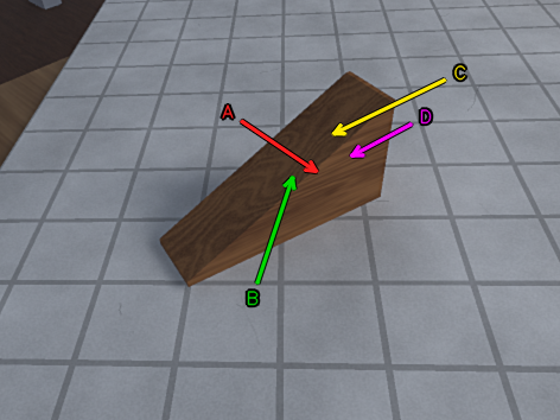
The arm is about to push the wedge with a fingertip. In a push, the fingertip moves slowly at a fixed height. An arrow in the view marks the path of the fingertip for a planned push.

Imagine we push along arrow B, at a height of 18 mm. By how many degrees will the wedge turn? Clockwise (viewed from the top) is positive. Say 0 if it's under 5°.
27
